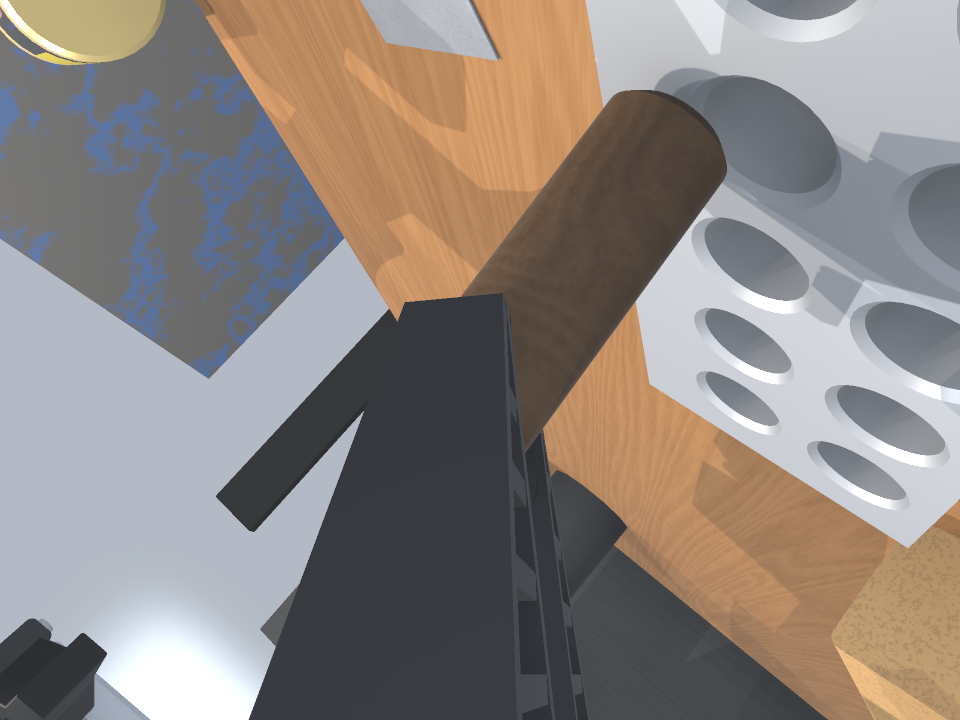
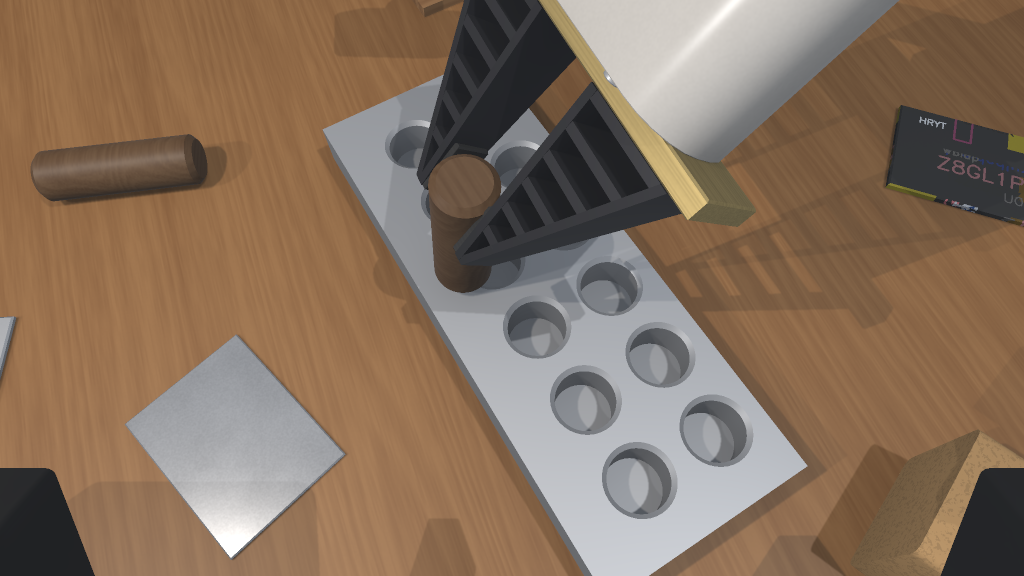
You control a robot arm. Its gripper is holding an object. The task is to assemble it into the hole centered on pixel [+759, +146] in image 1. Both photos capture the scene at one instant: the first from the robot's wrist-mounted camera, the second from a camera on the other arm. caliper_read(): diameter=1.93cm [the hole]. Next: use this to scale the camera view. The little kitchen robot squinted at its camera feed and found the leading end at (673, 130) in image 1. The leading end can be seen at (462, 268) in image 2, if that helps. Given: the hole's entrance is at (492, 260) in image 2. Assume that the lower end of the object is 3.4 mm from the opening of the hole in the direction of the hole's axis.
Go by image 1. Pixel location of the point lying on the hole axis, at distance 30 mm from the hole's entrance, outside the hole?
(618, 313)
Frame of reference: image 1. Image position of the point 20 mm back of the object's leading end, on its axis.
(588, 245)
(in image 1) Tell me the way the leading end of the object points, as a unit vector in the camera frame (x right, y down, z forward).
[0.60, -0.80, 0.09]
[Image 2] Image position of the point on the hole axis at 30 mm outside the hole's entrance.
(489, 213)
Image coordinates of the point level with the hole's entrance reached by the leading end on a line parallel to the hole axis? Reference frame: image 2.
(463, 273)
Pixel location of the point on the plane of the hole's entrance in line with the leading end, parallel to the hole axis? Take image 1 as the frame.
(688, 113)
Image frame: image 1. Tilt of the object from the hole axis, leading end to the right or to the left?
left
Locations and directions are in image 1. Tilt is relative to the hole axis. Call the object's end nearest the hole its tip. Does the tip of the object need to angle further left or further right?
Further right
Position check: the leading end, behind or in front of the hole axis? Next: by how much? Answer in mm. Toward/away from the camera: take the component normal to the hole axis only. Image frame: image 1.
4 mm behind
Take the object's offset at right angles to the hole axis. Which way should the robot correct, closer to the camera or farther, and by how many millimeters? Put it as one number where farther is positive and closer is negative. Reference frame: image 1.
-4 mm
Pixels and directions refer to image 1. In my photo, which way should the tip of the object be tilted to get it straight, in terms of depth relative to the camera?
Away from the camera
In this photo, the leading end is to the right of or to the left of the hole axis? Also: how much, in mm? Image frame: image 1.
10 mm left
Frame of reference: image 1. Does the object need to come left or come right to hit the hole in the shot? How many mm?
Right, 10 mm
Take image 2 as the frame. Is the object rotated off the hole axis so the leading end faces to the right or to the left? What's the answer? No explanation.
left
